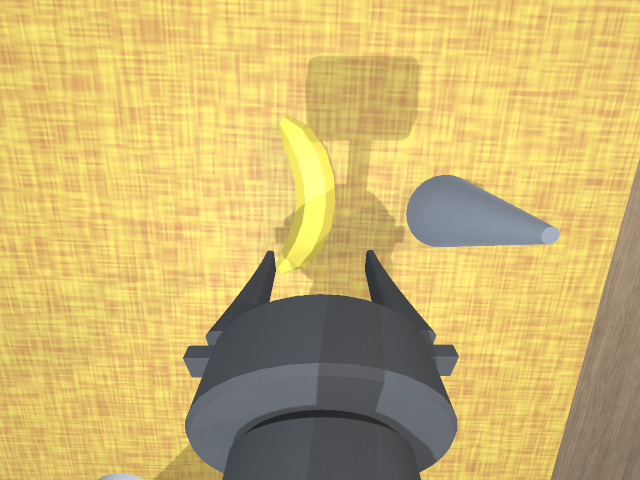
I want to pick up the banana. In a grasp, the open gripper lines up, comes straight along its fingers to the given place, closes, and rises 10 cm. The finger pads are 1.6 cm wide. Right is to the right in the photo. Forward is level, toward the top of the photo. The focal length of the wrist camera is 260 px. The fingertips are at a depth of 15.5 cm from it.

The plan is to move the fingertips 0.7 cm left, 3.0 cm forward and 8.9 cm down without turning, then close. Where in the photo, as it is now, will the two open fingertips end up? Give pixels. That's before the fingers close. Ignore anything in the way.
(282, 200) and (342, 200)

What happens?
It's held firmly, and lifts cleanly.
